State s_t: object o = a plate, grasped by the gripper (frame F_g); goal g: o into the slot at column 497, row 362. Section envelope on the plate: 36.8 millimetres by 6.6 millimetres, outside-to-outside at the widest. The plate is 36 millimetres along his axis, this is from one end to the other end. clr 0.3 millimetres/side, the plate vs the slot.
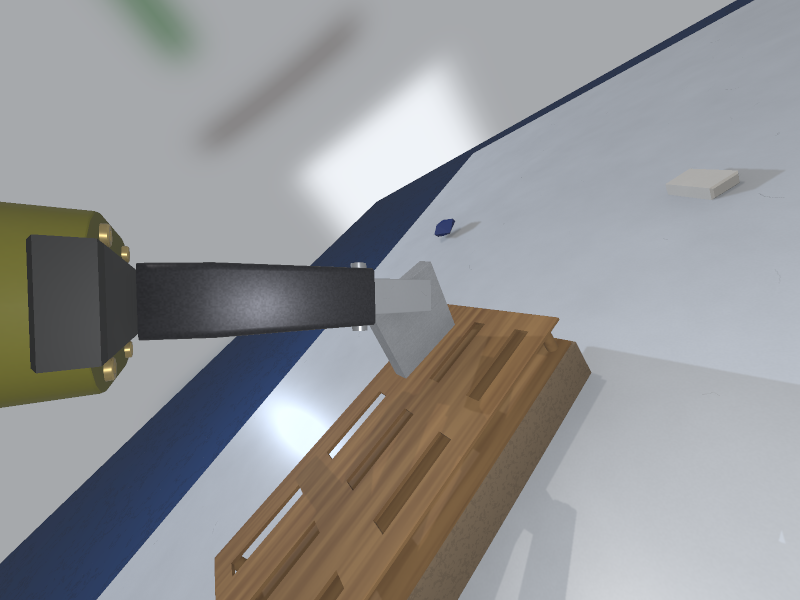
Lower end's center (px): (427, 348)
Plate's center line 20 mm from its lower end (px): (411, 315)
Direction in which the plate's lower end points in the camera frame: [0.37, 0.79, 0.48]
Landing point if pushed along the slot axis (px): (439, 364)
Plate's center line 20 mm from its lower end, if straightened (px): (403, 318)
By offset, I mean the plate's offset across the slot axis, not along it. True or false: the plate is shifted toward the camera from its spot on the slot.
False
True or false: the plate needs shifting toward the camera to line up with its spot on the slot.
True
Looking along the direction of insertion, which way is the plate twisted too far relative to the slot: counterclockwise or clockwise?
counterclockwise
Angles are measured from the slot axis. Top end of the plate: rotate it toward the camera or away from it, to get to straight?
Away
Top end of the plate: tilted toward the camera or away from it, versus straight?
Toward
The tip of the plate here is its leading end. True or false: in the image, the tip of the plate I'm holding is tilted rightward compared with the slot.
False
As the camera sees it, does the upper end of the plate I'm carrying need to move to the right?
No
